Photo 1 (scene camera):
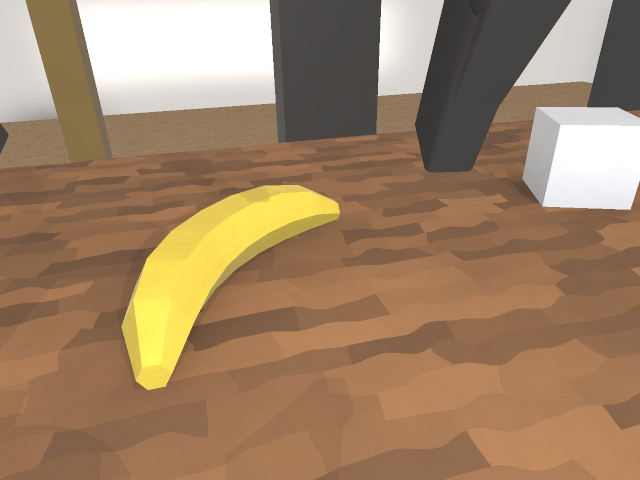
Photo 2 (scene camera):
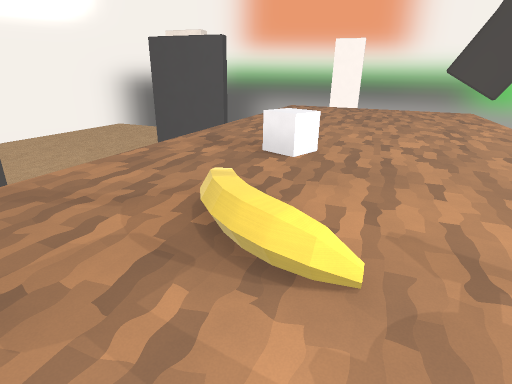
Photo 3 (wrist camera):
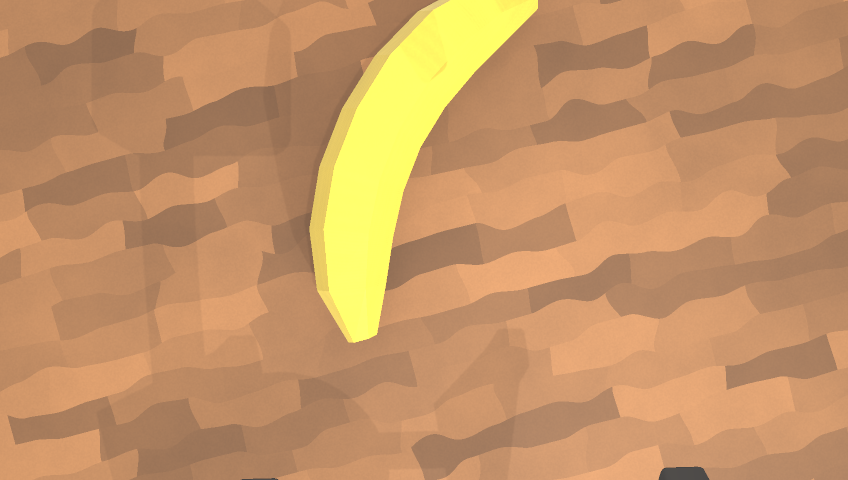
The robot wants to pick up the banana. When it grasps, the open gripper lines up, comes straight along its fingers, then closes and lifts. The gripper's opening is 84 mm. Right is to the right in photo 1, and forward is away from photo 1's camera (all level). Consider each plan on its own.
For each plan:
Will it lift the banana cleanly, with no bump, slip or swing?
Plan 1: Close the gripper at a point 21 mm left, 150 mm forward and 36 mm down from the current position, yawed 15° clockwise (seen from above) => No.
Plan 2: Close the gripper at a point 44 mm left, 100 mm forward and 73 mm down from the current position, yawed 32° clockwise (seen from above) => Yes.
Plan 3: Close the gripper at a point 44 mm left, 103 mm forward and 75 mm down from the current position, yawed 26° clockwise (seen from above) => Yes.
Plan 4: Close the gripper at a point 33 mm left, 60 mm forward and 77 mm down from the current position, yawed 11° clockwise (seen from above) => Yes.
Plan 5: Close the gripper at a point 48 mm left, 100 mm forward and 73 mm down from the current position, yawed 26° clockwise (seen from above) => Yes.
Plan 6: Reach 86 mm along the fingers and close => No.
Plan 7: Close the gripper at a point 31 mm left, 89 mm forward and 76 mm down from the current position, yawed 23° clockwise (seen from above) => Yes.
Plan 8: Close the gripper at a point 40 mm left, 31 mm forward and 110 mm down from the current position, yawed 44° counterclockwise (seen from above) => No.
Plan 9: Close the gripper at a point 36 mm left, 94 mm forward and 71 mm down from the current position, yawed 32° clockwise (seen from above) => Yes.
